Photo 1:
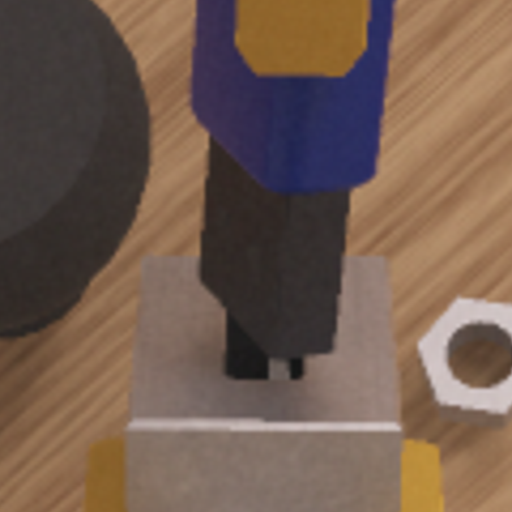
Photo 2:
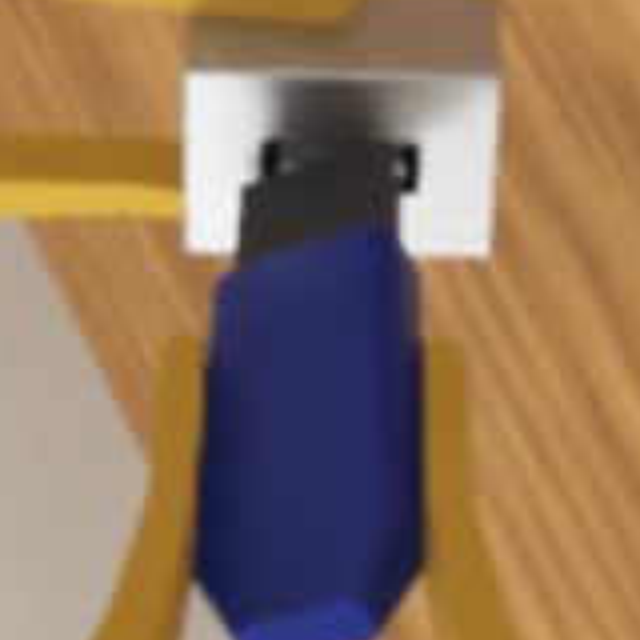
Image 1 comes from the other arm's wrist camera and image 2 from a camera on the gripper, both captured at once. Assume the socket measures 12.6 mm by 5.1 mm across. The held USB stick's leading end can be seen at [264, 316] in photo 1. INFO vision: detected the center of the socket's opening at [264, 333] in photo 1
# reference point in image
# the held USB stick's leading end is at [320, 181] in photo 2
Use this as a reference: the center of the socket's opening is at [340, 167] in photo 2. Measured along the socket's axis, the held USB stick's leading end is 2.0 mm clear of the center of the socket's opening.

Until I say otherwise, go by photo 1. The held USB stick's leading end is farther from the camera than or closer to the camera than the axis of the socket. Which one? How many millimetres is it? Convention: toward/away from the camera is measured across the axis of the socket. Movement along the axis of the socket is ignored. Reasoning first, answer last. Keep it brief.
Photo 1: tip at [264, 316], socket at [264, 333]
Photo 2: tip at [320, 181], socket at [340, 167]
Let g be the gap along the axis, d the offset away from photo 1's camera, and s the offset to the right in photo 1
s ≈ 0.0 mm
In photo 1 it looks 1.1 mm out along the axis: 0.89 g + 0.45 d = 1.1
In photo 2 it looks -1.6 mm across the axis (right is positive): 1.0 d - 0.02 s = -1.6
Solving: g = 2.0 mm, d = -1.6 mm
Answer: 1.6 mm closer
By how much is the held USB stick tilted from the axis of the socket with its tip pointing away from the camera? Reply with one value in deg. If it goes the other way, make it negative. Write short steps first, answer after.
If it were straight, the held USB stick would be seen about 63° from end-on
It's seen about 63° from end-on
Its back end leans 63 - 63 = 0°
Answer: 0
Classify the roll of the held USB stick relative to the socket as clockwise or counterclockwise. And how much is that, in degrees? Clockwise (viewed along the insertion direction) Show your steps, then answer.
Across its tip, its midline runs from [232, 321] to [296, 312]
Matched to the socket, that would run from [229, 314] to [299, 319]
So it's rolled about 25° counterclockwise
Answer: 25° counterclockwise
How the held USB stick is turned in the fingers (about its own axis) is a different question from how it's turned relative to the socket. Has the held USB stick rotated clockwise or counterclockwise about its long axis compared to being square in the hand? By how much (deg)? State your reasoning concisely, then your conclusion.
Across its tip, its midline runs from [232, 321] to [296, 312]
Square in the fingers, that would run from [229, 314] to [299, 319]
So it's rolled about 25° counterclockwise
Answer: 25° counterclockwise
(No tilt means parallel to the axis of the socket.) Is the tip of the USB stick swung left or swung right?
It's swung left.
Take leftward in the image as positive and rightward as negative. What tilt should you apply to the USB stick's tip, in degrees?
-4°
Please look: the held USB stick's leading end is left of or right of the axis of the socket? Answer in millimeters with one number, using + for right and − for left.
0.0
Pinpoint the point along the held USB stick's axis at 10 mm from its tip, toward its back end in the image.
[277, 175]
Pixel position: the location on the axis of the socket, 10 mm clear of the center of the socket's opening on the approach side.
[266, 193]
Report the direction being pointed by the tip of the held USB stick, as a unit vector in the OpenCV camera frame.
[-0.07, 0.87, 0.49]
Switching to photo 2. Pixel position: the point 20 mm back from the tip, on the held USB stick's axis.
[314, 353]
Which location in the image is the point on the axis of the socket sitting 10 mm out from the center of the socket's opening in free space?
[339, 241]
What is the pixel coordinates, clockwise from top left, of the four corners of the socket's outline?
[259, 138], [422, 141], [420, 196], [259, 193]
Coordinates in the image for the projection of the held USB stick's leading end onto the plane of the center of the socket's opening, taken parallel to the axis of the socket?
[320, 166]
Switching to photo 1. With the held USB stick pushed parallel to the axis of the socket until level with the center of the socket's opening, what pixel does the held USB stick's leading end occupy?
[264, 344]
